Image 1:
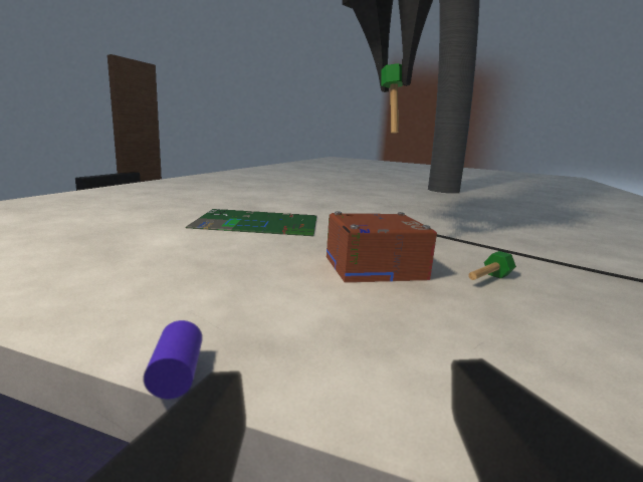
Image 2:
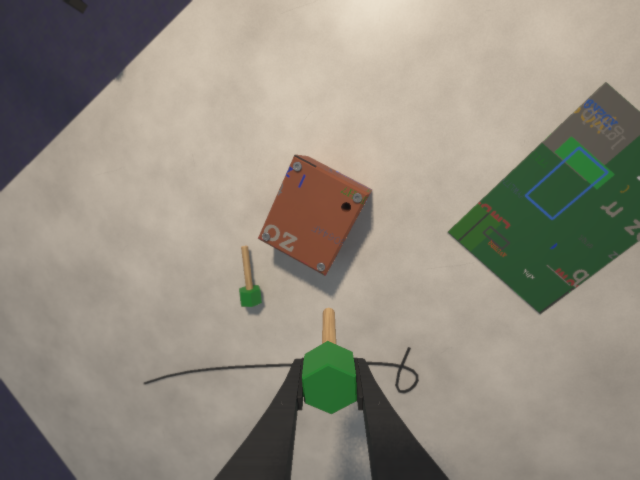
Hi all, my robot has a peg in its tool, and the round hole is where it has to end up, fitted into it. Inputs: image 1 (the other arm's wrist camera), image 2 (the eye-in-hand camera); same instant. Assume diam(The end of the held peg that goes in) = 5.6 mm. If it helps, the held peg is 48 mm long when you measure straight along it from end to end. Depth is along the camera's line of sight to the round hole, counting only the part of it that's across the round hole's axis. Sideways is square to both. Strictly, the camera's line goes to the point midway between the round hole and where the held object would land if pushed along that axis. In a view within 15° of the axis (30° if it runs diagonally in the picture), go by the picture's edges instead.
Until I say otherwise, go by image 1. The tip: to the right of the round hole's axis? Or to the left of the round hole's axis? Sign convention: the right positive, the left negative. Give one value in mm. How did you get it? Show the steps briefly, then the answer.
Tip at (394, 132), round hole at (350, 215)
Gap along the axis ≈ 61.3 mm
Pushed straight in, it lands at (386, 210)
Its miss has a component of 35.5 px to the right
Scale that way ≈ 1.29 px/mm
Offset = 35.5 / 1.29 = 27.5 mm
Answer: 27.5
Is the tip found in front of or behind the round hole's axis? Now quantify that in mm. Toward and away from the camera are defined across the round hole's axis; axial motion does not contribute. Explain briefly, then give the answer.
Tip at (394, 132), round hole at (350, 215)
Gap along the axis ≈ 61.3 mm
Pushed straight in, it lands at (386, 210)
Its miss has a component of 7.6 px away from the viewer
Scale that way ≈ 0.25 px/mm
Offset = 7.6 / 0.25 = 30.4 mm
Answer: 30.4 mm behind
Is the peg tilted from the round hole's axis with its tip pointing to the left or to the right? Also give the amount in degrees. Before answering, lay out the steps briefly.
Tip at (394, 132)
30 mm back along its center line: (394, 91)
If it were straight, that would be at (399, 90)
The difference has a component of 4.6 px to the left
At about 1.34 px/mm, that's 4.6 / 1.34 = 3.4 mm
Its rear end leans asin(3.4 / 30) = 7° that way, so its tip points to the right
Answer: 7 degrees right
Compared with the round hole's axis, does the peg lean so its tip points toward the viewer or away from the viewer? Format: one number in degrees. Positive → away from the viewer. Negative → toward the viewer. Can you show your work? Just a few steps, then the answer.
If it were straight, the peg would be seen about 90° from end-on
It's seen about 99° from end-on
Its rear end leans 99 - 90 = 9° away from the viewer, so its tip points toward the viewer
Answer: -9
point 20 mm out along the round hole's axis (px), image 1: (352, 188)
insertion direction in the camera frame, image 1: [-0.06, 0.96, 0.27]
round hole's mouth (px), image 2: (346, 207)
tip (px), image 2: (328, 313)
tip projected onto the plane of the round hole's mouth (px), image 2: (346, 270)
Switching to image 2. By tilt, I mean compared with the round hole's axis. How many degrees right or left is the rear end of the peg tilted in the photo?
11° right.
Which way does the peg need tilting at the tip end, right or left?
Right
